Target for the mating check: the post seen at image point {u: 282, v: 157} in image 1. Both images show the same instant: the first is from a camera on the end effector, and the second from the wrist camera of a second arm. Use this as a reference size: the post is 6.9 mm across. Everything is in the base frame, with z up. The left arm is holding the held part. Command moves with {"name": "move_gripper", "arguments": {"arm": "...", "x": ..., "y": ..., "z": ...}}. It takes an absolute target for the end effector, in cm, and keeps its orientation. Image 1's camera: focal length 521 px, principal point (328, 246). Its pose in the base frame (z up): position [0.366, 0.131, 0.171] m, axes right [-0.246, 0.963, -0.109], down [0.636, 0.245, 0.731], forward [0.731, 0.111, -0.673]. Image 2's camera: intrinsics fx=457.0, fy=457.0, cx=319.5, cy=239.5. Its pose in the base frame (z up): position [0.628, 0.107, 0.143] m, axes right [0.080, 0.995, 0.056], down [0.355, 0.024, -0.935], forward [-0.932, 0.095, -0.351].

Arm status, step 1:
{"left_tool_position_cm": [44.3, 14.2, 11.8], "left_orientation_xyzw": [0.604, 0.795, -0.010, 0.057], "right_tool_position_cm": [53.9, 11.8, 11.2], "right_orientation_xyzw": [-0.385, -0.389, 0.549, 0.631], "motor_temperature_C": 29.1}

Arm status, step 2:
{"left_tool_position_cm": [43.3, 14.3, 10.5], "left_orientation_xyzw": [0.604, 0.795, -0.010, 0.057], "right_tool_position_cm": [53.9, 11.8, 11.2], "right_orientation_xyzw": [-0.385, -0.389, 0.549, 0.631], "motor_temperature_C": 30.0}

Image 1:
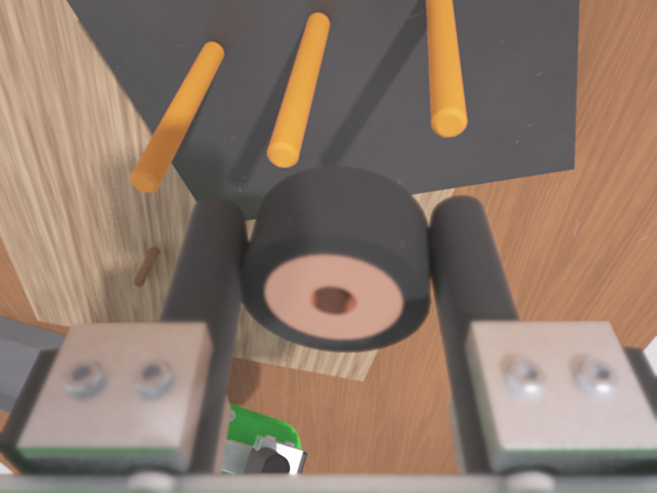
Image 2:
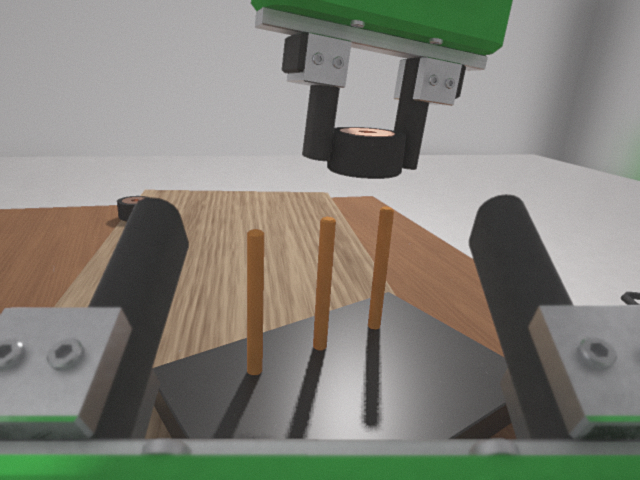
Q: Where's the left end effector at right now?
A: [43.3, 14.3, 10.5]
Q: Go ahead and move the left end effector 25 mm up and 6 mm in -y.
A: {"name": "move_gripper", "arguments": {"arm": "left", "x": 43.3, "y": 13.7, "z": 13.0}}
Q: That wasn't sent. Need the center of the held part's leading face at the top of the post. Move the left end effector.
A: {"name": "move_gripper", "arguments": {"arm": "left", "x": 43.7, "y": 12.9, "z": 8.4}}
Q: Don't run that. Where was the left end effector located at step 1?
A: [44.3, 14.2, 11.8]
